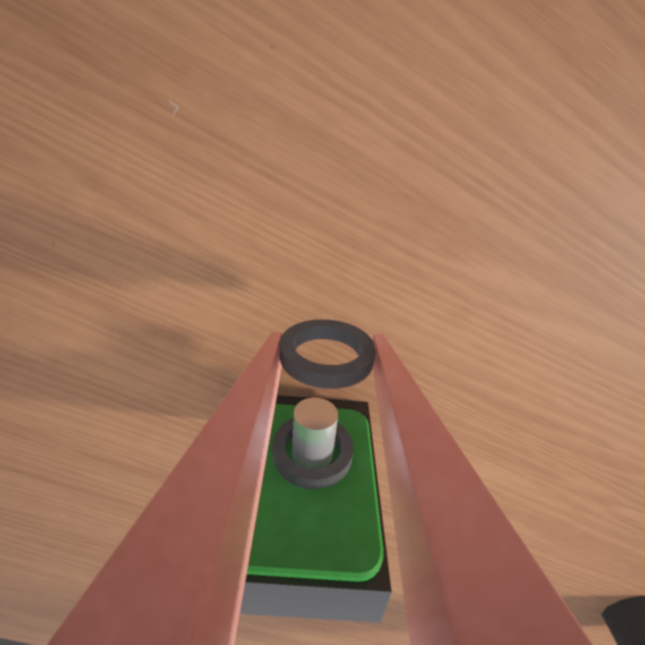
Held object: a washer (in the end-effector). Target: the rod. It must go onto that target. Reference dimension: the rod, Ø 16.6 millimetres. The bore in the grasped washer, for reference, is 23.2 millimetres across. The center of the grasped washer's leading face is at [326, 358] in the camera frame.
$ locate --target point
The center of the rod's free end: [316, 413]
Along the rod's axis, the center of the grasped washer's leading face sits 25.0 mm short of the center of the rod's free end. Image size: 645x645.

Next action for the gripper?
It's lined up and straight, so push it straight on.
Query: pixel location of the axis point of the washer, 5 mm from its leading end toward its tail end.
[327, 346]
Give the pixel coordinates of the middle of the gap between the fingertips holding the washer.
[327, 344]
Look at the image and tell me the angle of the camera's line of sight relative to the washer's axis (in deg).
54 degrees
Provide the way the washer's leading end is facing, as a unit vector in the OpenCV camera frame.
[-0.07, 0.86, 0.51]
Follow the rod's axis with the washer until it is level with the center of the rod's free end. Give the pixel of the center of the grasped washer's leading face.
[321, 410]
